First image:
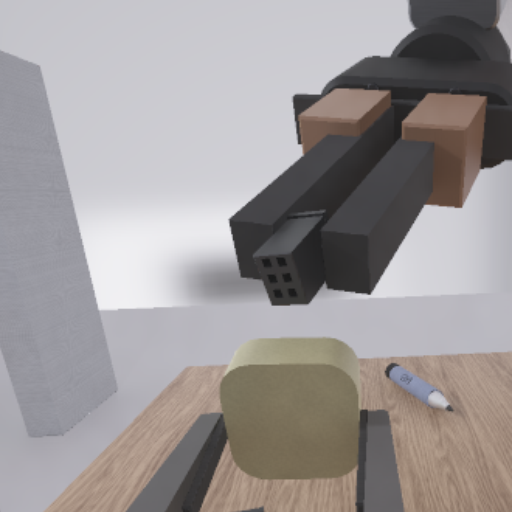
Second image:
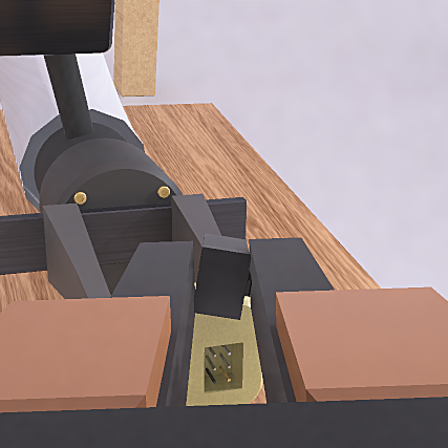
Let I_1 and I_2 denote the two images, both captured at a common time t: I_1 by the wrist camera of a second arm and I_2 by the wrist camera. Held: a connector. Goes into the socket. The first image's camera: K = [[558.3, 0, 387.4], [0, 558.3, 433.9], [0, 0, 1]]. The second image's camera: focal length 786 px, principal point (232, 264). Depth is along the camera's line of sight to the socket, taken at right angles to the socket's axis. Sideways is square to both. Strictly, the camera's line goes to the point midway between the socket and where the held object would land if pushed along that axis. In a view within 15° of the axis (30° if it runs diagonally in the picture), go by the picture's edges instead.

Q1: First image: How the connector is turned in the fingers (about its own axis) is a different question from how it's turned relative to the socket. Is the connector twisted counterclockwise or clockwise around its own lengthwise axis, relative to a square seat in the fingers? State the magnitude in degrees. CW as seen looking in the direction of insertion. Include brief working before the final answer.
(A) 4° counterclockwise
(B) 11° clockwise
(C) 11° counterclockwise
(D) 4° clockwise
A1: Across its tip, its midline runs from (271, 254) to (289, 305)
Square in the fingers, that would run from (276, 254) to (284, 305)
So it's rolled about 11° clockwise
Final answer: B
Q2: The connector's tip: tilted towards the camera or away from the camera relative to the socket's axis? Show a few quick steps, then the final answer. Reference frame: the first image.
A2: Tip at (280, 280)
20 mm back along its center line: (310, 245)
If it were straight, that would be at (290, 257)
The difference has a component of 19.0 px towards the camera
At about 3.53 px/mm, that's 19.0 / 3.53 = 5.4 mm
Its rear end leans asin(5.4 / 20) = 16° that way, so its tip points away from the camera
Final answer: Away
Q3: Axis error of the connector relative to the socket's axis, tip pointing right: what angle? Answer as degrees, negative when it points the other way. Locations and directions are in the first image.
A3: -12
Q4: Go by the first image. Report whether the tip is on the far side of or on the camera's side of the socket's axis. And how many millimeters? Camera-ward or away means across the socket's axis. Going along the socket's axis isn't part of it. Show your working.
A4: The first image: tip at (280, 280), socket at (284, 402)
The second image: tip at (220, 262), socket at (223, 368)
Let g be the gap along the axis, d the offset away from the first image's camera, and s the offset to the right in the first image
s ≈ -10.6 mm
In the first image it looks 29.3 mm out along the axis: 0.53 g - 0.85 d - 0.05 s = 29.3
In the second image it looks -23.0 mm out along the axis: 0.56 g + 0.83 d - 0.1 s = -23.0
Solving: g = 3.7 mm, d = -31.5 mm
Final answer: Camera's side, 31.5 mm
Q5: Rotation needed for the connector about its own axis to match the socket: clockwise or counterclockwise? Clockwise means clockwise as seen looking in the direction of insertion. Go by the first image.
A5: Counterclockwise
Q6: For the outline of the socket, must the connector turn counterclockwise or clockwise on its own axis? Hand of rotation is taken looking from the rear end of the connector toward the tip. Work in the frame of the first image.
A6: Counterclockwise
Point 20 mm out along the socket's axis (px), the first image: (293, 369)
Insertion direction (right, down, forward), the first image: [0.02, 0.56, -0.83]
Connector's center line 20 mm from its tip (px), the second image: (221, 279)
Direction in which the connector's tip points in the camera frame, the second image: [-0.02, -0.20, 0.98]
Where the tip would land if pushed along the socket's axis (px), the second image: (216, 257)
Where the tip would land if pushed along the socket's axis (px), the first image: (278, 285)
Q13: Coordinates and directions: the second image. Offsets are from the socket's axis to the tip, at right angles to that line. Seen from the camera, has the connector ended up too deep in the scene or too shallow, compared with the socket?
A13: Too shallow
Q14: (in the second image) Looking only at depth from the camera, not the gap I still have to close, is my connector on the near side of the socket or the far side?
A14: It's on the near side.
